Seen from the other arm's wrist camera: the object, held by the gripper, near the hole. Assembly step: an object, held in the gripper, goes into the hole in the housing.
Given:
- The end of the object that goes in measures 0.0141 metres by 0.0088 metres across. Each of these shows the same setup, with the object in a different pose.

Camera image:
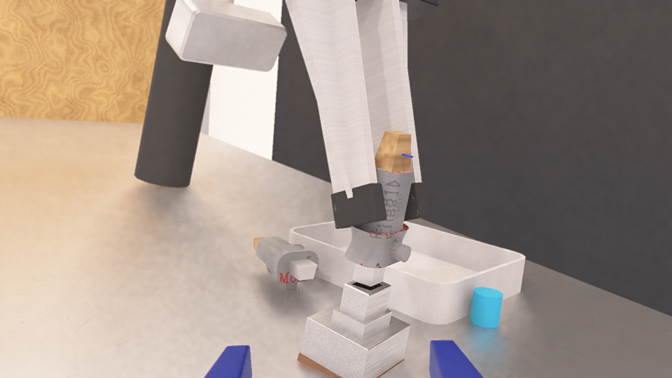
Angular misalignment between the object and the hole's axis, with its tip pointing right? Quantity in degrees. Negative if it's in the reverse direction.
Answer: 0.0
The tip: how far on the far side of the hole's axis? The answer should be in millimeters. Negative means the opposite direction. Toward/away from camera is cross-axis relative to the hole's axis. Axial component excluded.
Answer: 0
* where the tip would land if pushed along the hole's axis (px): [368, 284]
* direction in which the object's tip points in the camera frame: [-0.17, 0.96, 0.23]

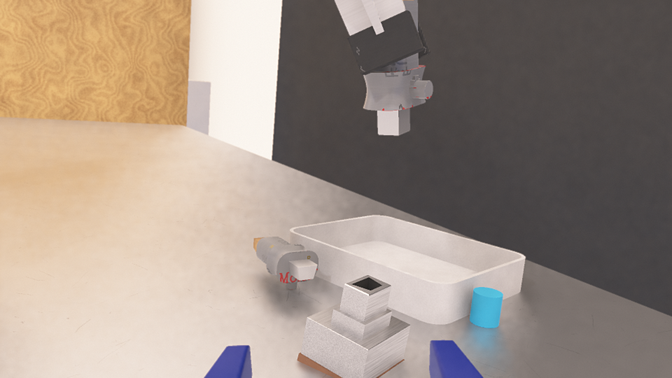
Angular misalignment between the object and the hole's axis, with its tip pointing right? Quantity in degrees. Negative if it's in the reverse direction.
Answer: 12.0
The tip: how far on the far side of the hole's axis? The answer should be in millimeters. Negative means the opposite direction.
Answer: 1
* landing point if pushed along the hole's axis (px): [365, 282]
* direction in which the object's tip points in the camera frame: [0.05, 0.95, 0.30]

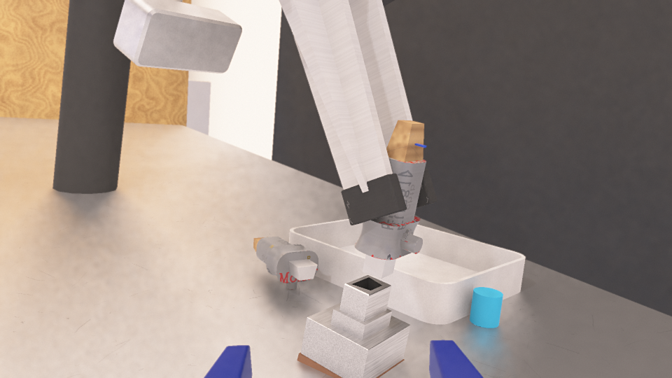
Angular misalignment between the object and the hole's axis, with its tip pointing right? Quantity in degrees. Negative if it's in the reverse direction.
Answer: -0.5
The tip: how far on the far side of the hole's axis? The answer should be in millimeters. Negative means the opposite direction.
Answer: -2
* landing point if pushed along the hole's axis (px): [375, 287]
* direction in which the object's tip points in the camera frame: [-0.18, 0.96, 0.24]

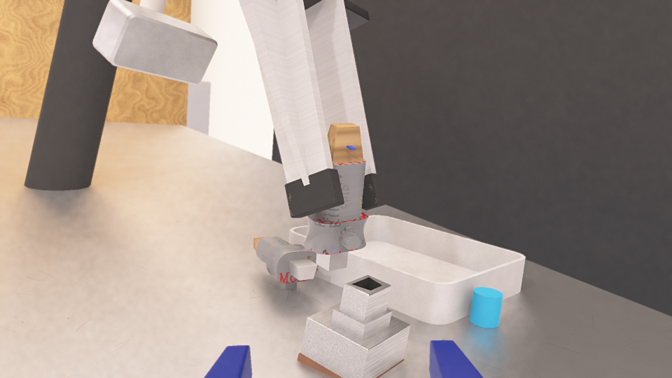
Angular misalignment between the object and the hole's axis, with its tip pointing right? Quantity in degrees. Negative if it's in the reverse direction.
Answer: 4.6
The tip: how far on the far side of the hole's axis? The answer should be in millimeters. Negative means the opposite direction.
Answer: 12
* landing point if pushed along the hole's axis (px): [332, 267]
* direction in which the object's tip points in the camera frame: [-0.08, 0.94, 0.33]

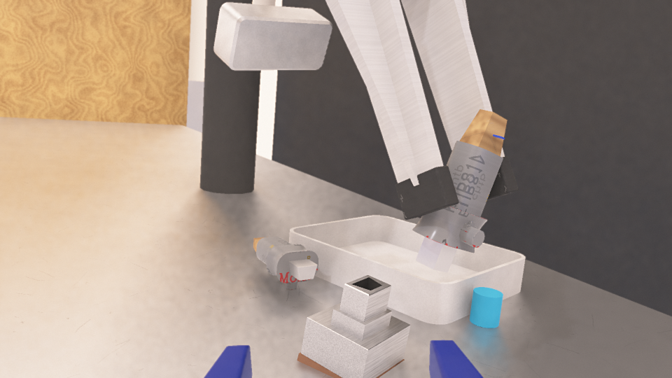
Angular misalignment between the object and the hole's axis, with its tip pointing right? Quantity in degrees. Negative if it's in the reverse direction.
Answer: -9.3
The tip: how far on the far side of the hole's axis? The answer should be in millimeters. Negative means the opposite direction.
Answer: -10
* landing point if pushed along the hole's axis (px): [424, 306]
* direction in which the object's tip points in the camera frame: [-0.35, 0.93, 0.06]

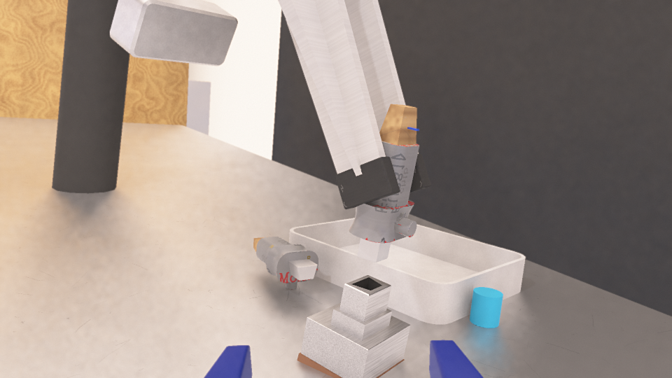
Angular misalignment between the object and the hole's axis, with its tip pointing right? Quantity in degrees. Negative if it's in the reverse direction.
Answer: 0.0
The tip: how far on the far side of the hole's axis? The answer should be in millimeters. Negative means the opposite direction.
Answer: 0
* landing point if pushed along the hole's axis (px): [368, 284]
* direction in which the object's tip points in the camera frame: [-0.17, 0.96, 0.23]

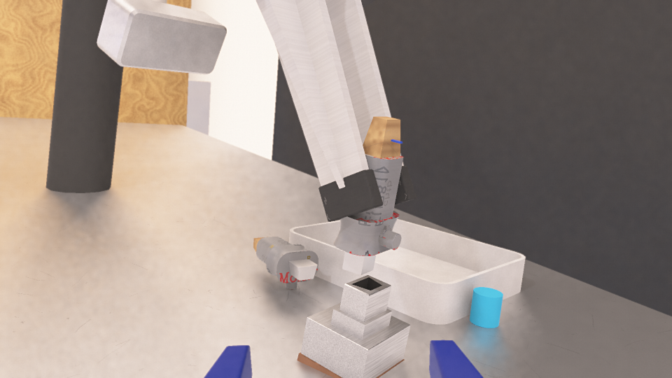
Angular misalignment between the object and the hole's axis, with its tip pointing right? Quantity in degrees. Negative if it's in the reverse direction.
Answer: 0.4
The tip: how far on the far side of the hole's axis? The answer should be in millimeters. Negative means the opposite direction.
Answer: -3
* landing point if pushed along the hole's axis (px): [356, 284]
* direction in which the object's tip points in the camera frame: [-0.16, 0.96, 0.24]

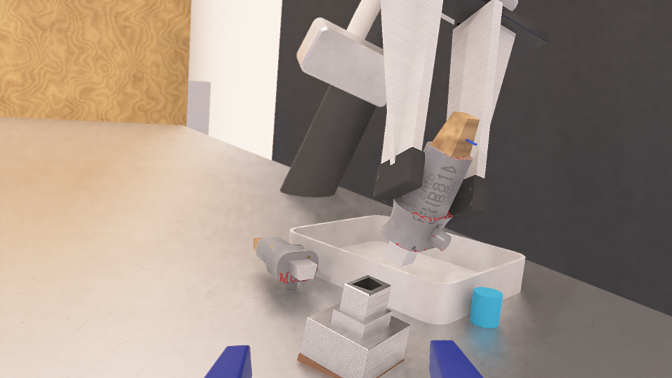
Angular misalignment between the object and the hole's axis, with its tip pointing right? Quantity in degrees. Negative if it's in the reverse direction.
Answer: -11.8
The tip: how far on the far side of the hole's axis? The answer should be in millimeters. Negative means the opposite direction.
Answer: -5
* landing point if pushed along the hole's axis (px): [392, 294]
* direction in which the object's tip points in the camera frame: [-0.35, 0.87, 0.34]
